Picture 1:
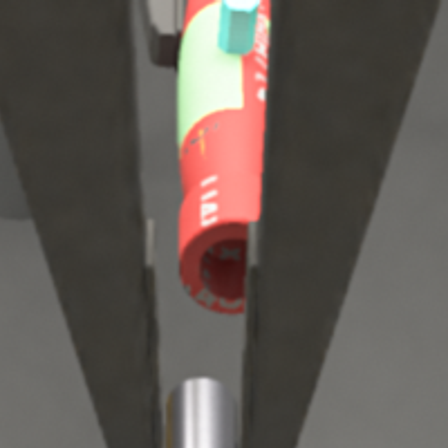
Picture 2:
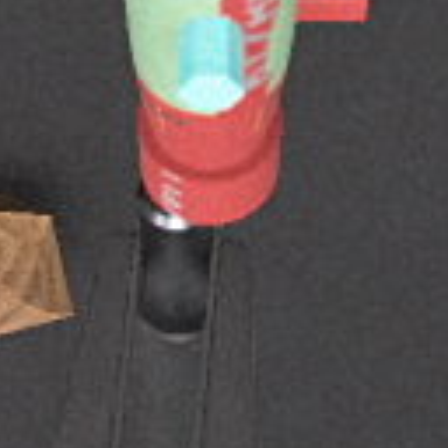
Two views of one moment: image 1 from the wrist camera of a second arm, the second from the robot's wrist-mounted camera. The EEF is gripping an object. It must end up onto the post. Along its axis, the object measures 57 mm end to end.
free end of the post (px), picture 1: [201, 400]
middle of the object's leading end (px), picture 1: [233, 269]
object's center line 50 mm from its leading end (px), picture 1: [228, 27]
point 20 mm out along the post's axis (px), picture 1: [200, 283]
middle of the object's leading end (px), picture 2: [209, 165]
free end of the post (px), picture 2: [175, 190]
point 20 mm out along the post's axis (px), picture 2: [172, 93]
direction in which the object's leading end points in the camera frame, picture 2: [0.01, 0.38, 0.92]
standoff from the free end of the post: 15.9 mm
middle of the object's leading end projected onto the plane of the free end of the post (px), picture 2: [208, 237]
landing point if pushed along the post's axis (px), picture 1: [236, 365]
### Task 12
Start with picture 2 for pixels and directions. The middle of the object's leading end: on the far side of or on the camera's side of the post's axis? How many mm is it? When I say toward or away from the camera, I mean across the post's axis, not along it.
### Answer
camera's side, 5.6 mm
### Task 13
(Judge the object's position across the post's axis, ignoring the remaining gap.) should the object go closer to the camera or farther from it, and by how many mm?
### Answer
farther from the camera, 5.6 mm
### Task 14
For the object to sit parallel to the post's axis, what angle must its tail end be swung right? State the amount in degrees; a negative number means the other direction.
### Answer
0
